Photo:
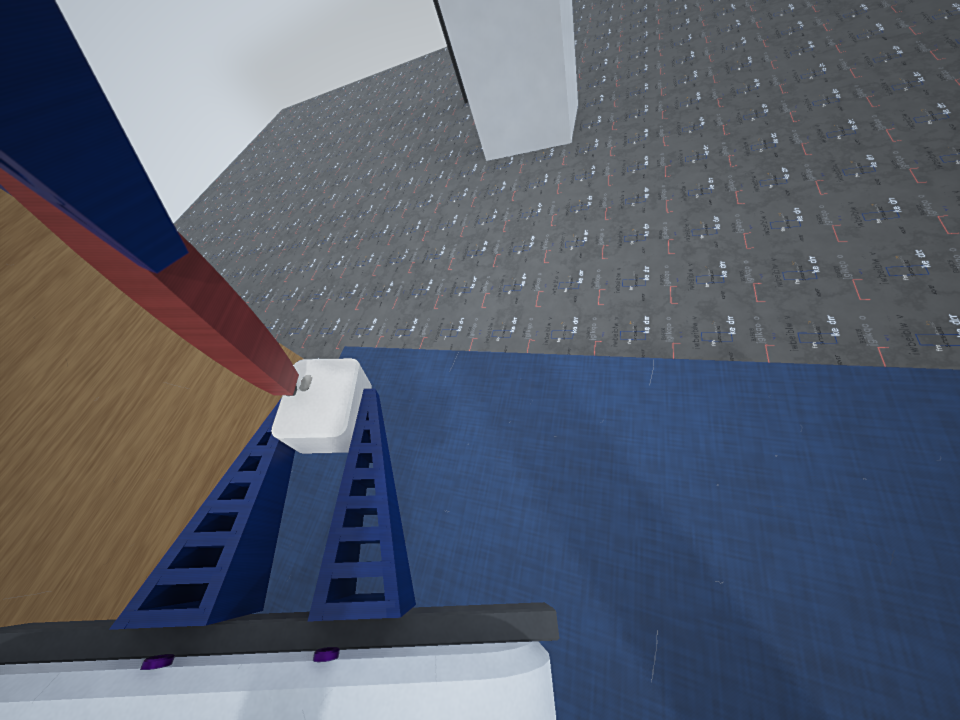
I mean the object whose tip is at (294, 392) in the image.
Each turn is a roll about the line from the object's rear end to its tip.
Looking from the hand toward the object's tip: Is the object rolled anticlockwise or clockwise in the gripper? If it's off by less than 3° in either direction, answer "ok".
Anticlockwise

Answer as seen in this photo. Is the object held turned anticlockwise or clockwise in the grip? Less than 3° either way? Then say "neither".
Anticlockwise

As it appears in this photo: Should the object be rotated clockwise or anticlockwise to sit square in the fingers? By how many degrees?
Clockwise, 26°

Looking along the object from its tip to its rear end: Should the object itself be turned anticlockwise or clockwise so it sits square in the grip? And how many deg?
Anticlockwise, 26°
